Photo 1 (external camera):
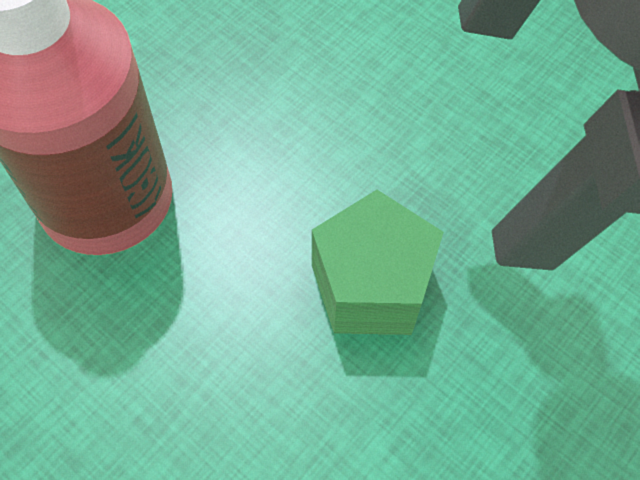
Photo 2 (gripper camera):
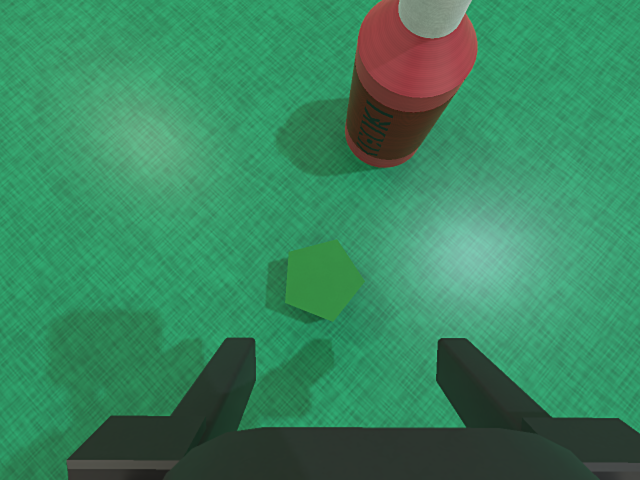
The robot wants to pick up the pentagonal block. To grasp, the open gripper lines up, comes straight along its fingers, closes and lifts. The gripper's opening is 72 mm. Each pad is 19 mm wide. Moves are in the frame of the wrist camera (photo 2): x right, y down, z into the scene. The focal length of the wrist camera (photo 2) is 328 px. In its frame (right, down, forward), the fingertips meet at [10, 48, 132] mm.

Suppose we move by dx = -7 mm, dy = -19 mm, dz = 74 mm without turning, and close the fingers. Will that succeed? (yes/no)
yes

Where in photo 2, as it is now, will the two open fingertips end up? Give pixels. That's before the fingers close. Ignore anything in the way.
[268, 286] and [383, 286]

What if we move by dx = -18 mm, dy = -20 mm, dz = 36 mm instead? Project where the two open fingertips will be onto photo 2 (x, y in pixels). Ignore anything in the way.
[235, 295] and [376, 295]

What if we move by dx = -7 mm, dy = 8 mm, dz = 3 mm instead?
[241, 376] and [415, 376]
